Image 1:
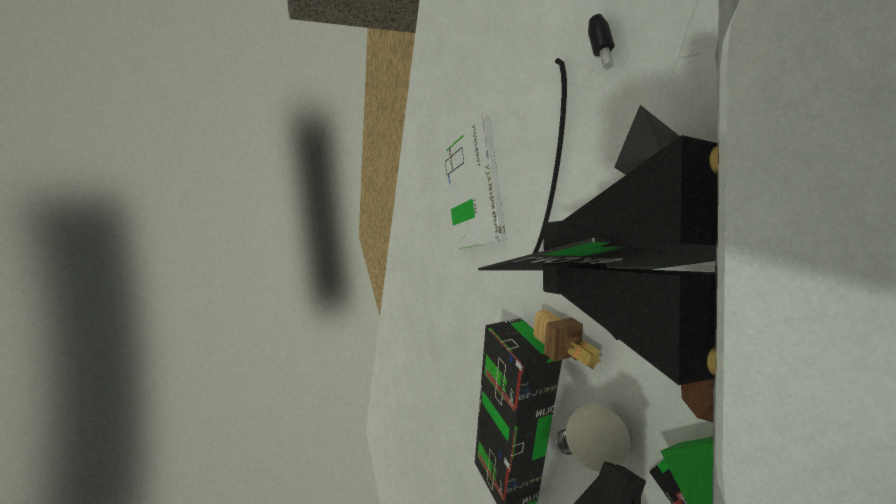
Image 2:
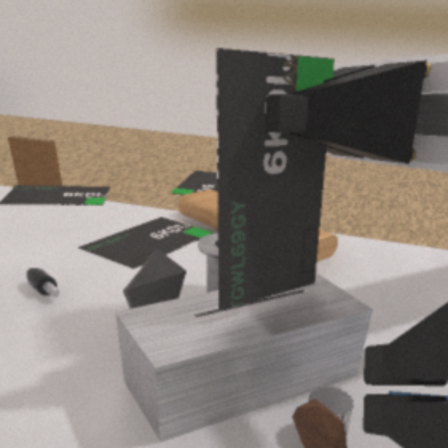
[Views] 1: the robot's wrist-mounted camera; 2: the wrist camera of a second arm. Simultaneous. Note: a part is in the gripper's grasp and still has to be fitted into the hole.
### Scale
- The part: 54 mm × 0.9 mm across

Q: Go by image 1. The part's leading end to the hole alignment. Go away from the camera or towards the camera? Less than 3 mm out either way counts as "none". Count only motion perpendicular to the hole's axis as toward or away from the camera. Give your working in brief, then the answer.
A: Image 1: tip at [707, 261], hole at [699, 248]
Image 2: tip at [270, 295], hole at [253, 302]
Let g be the gap along the axis, d the offset away from image 1's camera, and s the offset downward in image 1
s ≈ 5.3 mm
In image 1 it looks -1.6 mm out along the axis: 0.57 g + 0.82 d - 0.02 s = -1.6
In image 2 it looks 3.1 mm out along the axis: 0.89 g - 0.31 d - 0.34 s = 3.1
Solving: g = 3.9 mm, d = -4.5 mm
=> Away
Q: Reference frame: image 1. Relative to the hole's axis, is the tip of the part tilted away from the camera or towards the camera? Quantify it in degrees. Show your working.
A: Tip at [707, 261]
50 mm back along its center line: [612, 259]
If it were straight, that would be at [608, 278]
The difference has a component of 6.9 px towards the camera
At about 2.28 px/mm, that's 6.9 / 2.28 = 3.0 mm
Its tail end leans asin(3.0 / 50) = 3° that way, so its tip points away from the camera
=> Away, 3°
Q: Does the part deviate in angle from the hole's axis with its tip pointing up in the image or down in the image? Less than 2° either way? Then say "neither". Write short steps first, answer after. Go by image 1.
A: Tip at [707, 261]
50 mm back along its center line: [612, 259]
If it were straight, that would be at [608, 278]
The difference has a component of 18.6 px up in the image
At about 3.02 px/mm, that's 18.6 / 3.02 = 6.2 mm
Its tail end leans asin(6.2 / 50) = 7° that way, so its tip points down in the image
=> Down
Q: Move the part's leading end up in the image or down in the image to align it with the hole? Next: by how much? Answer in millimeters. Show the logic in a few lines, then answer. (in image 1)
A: Tip at [707, 261], hole at [699, 248]
Gap along the axis ≈ 4.0 mm
Pushed straight in, it lands at [713, 259]
Its miss has a component of 13.5 px down in the image
Scale that way ≈ 2.54 px/mm
Offset = 13.5 / 2.54 = 5.3 mm
=> Up, 5.3 mm
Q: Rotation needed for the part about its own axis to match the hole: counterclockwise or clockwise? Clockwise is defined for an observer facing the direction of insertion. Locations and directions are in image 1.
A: Clockwise
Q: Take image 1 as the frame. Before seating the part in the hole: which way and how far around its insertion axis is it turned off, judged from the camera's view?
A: counterclockwise 9°
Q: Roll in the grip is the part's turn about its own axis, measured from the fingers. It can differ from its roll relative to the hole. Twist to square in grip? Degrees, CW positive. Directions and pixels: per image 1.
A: +9°
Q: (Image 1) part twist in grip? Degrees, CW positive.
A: -9°
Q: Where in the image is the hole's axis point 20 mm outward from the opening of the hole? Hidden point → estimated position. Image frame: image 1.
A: [664, 254]
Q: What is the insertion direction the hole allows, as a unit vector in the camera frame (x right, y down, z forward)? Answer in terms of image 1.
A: [0.92, -0.11, 0.37]
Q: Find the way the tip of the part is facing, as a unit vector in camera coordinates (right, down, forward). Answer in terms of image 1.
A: [0.91, 0.02, 0.41]
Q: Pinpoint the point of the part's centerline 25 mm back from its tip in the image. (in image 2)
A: [272, 236]
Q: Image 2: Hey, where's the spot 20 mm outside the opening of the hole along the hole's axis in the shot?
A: [256, 258]
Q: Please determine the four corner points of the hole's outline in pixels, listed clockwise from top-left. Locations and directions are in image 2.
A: [197, 314], [302, 290], [304, 291], [198, 315]
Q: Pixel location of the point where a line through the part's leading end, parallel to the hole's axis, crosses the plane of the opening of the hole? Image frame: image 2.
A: [269, 304]
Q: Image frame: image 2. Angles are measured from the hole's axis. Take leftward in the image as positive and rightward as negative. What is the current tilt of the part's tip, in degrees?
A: -2°
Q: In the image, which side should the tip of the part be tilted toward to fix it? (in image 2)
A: Left
